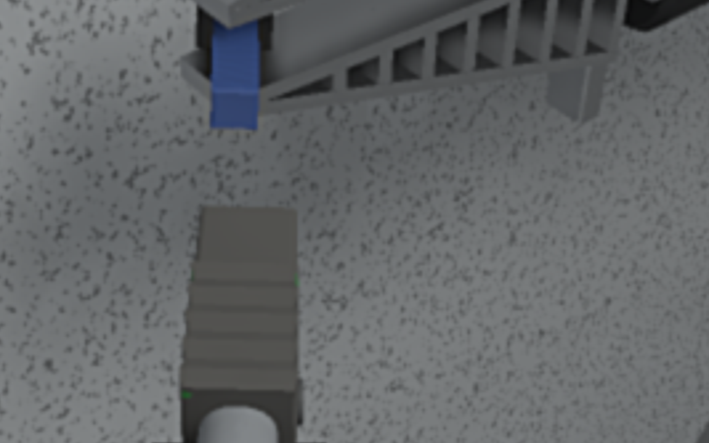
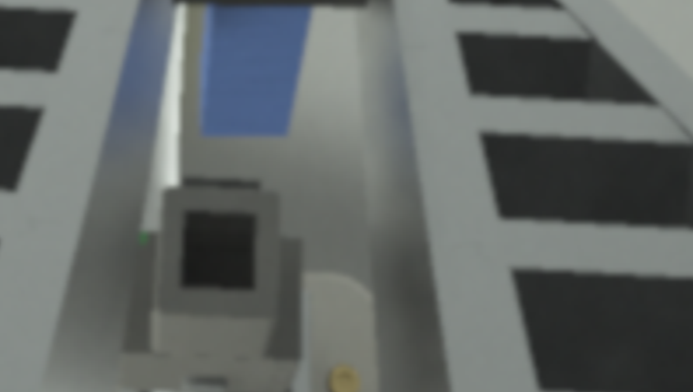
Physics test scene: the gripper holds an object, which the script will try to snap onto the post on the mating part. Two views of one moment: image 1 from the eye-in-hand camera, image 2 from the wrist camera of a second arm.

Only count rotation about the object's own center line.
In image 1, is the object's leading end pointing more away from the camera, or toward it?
Away
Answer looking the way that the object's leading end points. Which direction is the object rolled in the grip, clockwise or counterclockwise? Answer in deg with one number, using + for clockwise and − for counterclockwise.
0
